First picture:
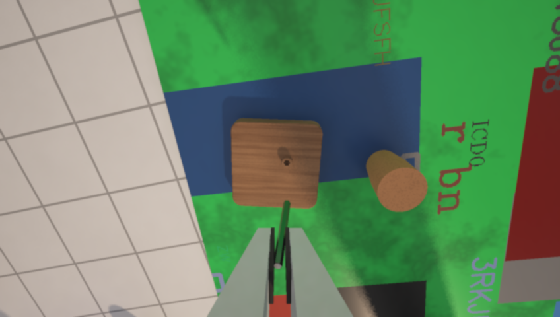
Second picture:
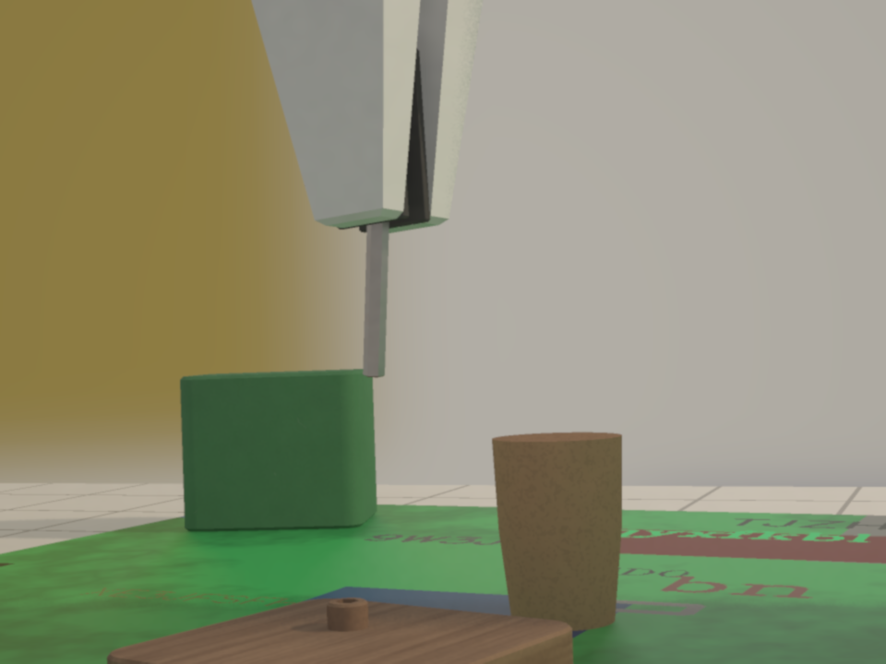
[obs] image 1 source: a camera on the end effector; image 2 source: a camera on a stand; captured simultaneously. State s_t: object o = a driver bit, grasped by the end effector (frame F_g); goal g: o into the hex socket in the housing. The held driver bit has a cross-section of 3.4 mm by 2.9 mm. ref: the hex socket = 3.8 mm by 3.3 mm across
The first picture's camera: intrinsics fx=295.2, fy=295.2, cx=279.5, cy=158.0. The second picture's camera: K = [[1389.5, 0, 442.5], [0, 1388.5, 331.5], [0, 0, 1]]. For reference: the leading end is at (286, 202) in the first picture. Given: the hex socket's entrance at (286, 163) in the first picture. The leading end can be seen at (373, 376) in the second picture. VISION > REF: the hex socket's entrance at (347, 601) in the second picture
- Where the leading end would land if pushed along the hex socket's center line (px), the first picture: (287, 173)

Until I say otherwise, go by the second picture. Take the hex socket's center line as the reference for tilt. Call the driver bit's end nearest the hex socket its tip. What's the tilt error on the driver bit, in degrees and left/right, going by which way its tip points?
3° left

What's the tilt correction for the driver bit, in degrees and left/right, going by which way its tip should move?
3° right
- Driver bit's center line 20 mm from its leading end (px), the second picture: (377, 245)

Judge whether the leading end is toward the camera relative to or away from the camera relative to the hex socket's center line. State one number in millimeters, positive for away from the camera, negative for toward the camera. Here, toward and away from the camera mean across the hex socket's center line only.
-3

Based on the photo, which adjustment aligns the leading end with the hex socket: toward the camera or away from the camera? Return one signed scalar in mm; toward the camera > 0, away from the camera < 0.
-3
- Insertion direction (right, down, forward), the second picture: [0.03, 1.00, -0.01]

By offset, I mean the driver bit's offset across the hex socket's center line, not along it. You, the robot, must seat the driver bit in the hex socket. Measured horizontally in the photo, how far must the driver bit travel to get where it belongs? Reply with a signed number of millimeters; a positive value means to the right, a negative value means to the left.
-5 mm

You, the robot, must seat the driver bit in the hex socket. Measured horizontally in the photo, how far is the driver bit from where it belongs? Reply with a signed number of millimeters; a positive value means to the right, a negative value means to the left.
+5 mm
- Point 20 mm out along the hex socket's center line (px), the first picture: (286, 177)
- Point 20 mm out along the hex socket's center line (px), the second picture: (342, 472)
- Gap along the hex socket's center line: 35 mm
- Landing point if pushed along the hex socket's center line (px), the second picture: (381, 603)

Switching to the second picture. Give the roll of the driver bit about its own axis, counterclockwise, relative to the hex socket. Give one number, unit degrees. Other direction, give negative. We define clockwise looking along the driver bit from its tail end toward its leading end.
2
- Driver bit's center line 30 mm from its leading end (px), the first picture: (279, 250)

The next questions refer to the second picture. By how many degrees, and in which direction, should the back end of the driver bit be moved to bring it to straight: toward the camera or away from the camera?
8°, away from the camera

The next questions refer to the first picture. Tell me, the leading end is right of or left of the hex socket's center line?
Right

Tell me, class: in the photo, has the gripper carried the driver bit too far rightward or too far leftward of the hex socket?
It has carried it too far rightward.

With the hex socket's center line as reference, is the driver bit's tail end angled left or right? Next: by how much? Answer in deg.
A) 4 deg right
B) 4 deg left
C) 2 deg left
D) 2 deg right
B

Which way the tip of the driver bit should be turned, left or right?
It should be turned to the left.
